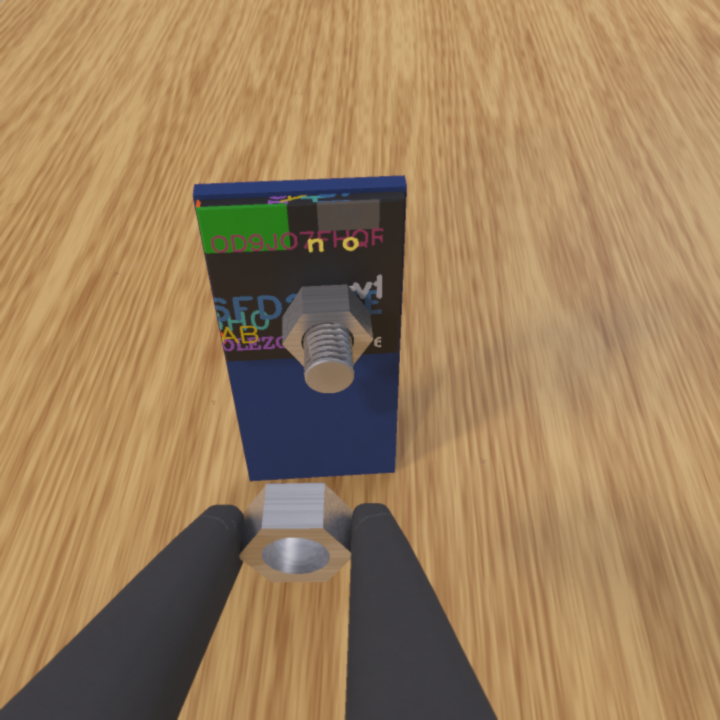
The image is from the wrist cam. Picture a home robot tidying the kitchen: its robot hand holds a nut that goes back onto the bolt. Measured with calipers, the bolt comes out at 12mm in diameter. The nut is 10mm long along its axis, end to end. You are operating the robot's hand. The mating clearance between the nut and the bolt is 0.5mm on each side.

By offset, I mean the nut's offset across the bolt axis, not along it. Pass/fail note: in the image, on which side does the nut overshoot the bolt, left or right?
Left

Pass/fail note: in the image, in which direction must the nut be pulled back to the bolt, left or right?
Right

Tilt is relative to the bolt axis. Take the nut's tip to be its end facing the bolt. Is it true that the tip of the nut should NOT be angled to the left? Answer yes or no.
no

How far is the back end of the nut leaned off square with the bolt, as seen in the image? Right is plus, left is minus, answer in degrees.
-4°

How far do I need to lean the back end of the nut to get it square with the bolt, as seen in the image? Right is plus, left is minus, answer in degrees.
4°
